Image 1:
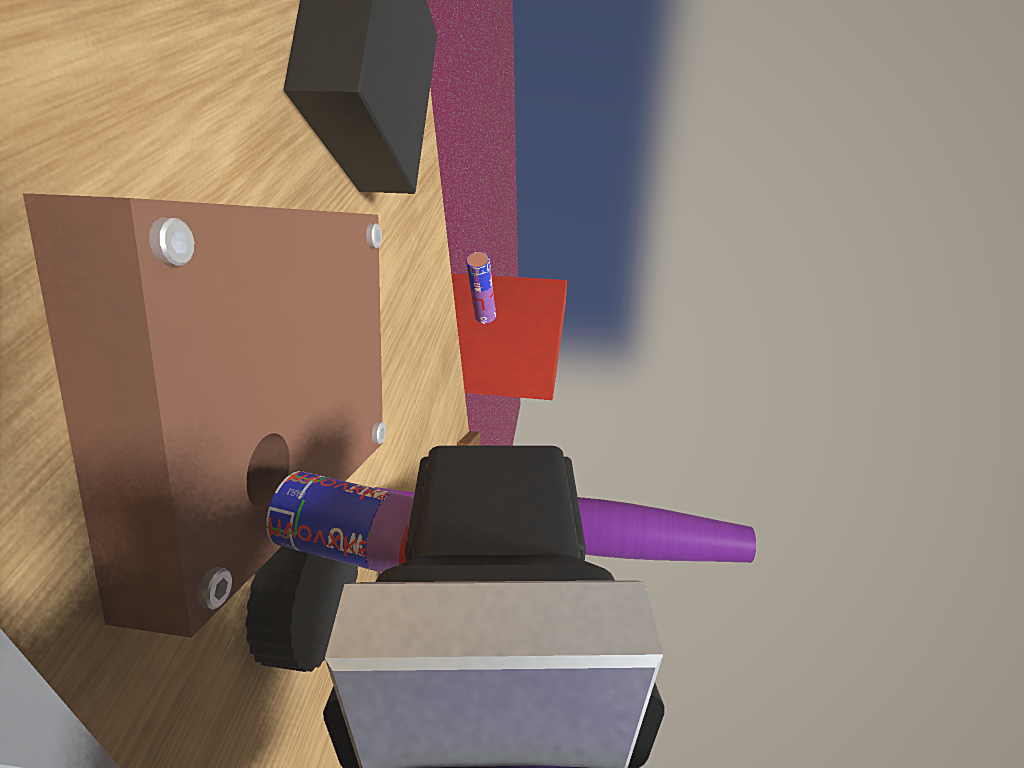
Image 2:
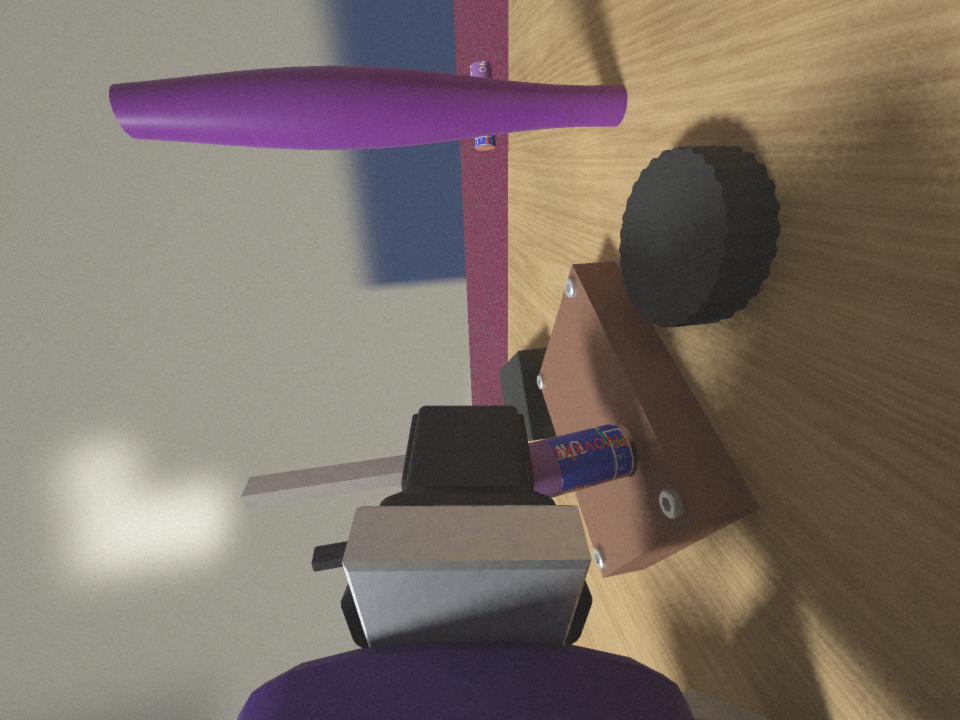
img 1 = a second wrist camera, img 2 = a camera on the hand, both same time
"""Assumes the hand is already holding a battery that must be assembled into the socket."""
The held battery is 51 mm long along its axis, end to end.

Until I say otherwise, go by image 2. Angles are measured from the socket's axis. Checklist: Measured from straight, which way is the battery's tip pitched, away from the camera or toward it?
The tip is pitched 5.6° away from the camera.
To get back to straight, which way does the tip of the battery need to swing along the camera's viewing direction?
Toward the camera
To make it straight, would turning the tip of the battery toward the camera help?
Yes
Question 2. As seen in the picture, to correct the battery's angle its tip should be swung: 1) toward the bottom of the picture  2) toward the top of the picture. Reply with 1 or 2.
1
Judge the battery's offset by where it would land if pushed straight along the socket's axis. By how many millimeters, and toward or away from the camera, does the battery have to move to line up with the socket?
6 mm away from the camera.
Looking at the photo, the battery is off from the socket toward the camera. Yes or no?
Yes
